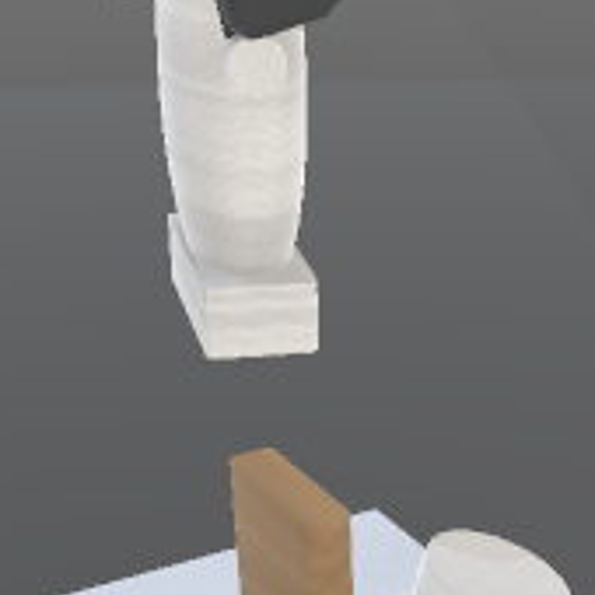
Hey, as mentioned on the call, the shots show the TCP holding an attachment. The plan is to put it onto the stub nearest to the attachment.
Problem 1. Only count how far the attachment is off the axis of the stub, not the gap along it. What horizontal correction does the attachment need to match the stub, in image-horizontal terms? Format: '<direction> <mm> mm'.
right 4.8 mm
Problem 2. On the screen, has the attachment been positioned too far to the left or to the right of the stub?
It has been positioned too far to the left.
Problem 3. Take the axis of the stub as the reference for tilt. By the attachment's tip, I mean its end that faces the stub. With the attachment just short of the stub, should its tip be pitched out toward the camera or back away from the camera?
Back away from the camera
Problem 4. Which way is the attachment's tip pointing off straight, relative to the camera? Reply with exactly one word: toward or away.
toward
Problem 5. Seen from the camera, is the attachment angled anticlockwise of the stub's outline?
No
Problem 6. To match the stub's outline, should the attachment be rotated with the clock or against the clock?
against
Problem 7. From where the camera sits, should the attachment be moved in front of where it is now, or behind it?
behind
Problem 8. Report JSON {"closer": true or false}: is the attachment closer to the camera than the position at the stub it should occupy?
{"closer": true}
